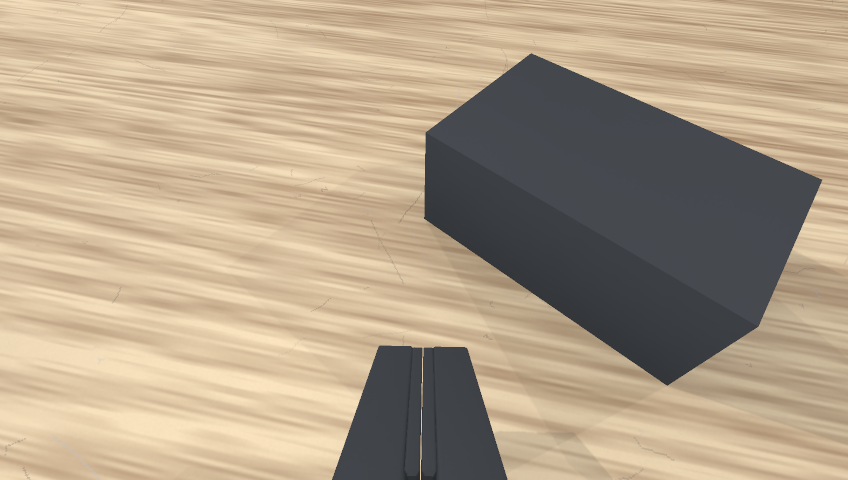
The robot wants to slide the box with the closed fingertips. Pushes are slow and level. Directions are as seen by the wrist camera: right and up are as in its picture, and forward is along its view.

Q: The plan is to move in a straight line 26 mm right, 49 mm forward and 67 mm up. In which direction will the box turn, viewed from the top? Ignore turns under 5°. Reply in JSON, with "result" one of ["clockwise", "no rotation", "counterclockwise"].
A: {"result": "clockwise"}

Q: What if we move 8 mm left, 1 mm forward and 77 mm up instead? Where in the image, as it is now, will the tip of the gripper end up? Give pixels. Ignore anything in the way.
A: [385, 28]
